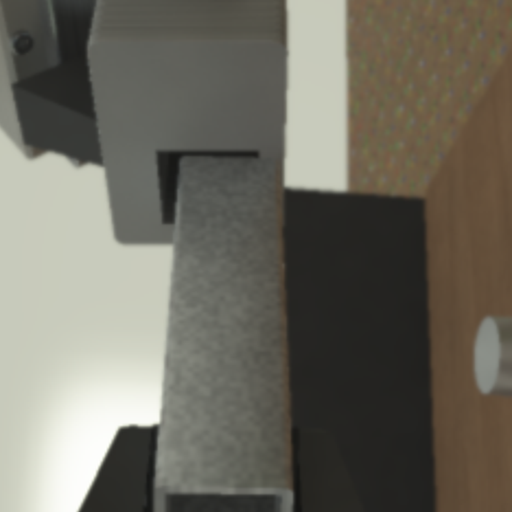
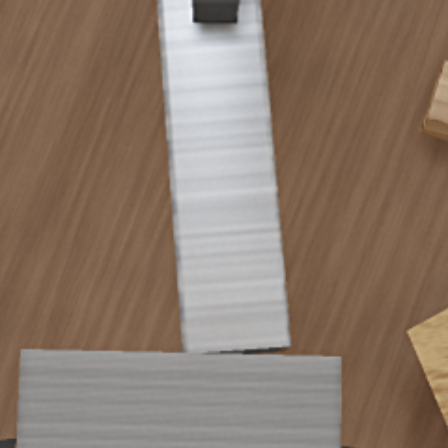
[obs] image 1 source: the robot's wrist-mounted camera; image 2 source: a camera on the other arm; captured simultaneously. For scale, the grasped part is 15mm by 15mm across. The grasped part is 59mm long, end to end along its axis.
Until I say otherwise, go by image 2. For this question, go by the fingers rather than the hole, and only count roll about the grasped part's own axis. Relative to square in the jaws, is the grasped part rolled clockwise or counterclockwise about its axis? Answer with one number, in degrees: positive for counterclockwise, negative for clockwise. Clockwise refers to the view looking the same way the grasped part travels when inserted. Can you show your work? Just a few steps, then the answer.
Across its tip, its midline runs from [183, 356] to [287, 348]
Square in the fingers, that would run from [183, 356] to [287, 348]
So it's rolled about 0°
=> 0
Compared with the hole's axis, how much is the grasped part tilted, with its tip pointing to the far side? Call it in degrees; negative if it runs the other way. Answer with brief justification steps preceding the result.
Tip at [235, 352]
30 mm back along its center line: [219, 150]
If it were straight, that would be at [239, 149]
The difference has a component of 0.4 px to the far side
At about 1.86 px/mm, that's 0.4 / 1.86 = 0.2 mm
Its rear end leans asin(0.2 / 30) = 0° that way
=> 0
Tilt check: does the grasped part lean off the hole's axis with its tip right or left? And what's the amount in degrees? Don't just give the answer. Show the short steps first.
Tip at [235, 352]
30 mm back along its center line: [219, 150]
If it were straight, that would be at [239, 149]
The difference has a component of 19.8 px left
At about 6.76 px/mm, that's 19.8 / 6.76 = 2.9 mm
Its rear end leans asin(2.9 / 30) = 6° that way, so its tip points right
=> 6 degrees right
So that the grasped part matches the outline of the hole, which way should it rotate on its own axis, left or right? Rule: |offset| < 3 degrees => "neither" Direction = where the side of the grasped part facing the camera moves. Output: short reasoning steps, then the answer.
Across its tip, its midline runs from [183, 356] to [287, 348]
Matched to the hole, that would run from [183, 356] to [287, 349]
So it's rolled about 2° left
=> neither
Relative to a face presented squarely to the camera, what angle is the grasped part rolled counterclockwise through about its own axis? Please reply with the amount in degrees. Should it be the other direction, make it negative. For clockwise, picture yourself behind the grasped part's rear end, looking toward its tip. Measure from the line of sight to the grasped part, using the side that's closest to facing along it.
+2
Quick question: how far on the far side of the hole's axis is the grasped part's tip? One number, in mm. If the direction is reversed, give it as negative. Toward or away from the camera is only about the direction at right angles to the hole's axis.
+3.1
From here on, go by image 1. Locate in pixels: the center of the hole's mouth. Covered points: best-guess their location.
[208, 188]
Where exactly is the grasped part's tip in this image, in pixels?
[228, 196]
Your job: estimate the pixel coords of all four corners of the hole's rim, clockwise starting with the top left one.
[155, 150], [258, 150], [258, 224], [162, 223]
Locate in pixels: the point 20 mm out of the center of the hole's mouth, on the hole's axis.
[203, 286]
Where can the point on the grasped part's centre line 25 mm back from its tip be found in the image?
[226, 310]
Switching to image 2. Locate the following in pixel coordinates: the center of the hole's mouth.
[231, 358]
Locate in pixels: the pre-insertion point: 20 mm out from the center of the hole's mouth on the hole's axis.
[233, 218]
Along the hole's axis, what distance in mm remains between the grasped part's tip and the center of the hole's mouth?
0.9 mm
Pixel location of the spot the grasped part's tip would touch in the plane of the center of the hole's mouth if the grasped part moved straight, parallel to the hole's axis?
[235, 359]
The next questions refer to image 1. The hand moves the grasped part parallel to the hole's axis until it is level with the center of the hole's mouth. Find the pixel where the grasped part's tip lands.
[229, 192]
